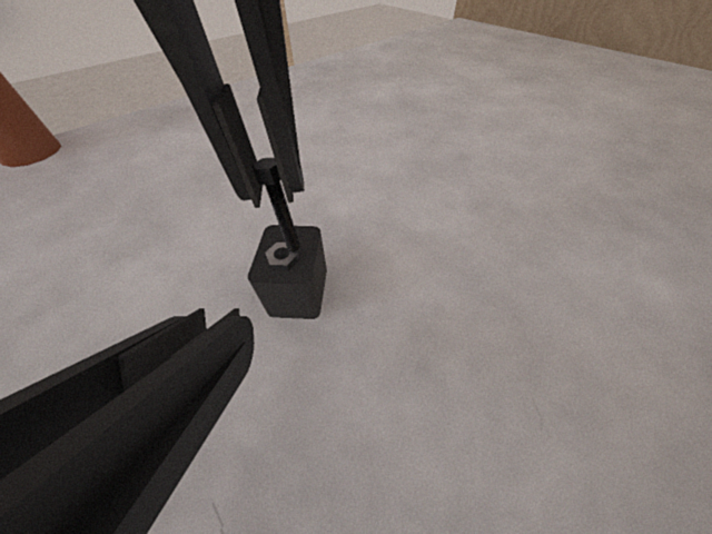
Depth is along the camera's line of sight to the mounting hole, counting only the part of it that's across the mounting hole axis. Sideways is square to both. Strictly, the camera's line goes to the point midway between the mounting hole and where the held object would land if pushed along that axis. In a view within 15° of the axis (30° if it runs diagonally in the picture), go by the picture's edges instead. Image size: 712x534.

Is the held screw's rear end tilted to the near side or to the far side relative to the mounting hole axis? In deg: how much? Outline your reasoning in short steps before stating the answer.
If it were straight, the held screw would be seen about 43° from end-on
It's seen about 49° from end-on
Its rear end leans 49 - 43 = 6° to the far side, so its leading end points to the near side
Answer: Far side, 6°
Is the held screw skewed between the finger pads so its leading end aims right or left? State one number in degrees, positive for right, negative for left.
0
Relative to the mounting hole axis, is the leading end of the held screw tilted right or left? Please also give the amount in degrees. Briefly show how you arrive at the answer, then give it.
Leading end at (294, 249)
30 mm back along its center line: (274, 190)
If it were straight, that would be at (278, 194)
The difference has a component of 2.6 px left
At about 2.8 px/mm, that's 2.6 / 2.8 = 0.9 mm
Its rear end leans asin(0.9 / 30) = 2° that way, so its leading end points right
Answer: Right, 2°
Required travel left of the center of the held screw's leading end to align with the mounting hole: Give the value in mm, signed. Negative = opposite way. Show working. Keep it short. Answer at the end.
Leading end at (294, 249), mounting hole at (281, 253)
Gap along the axis ≈ 2.1 mm
Pushed straight in, it lands at (295, 252)
Its miss has a component of 13.5 px right
Scale that way ≈ 2.26 px/mm
Offset = 13.5 / 2.26 = 6.0 mm
Answer: +6.0
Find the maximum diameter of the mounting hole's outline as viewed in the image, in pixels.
17 px
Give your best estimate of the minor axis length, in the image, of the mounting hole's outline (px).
12 px
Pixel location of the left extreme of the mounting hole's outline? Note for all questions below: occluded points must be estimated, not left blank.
(273, 255)
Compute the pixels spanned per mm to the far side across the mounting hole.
1.6
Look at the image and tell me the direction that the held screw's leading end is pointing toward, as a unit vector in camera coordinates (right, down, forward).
[0.08, 0.67, 0.73]
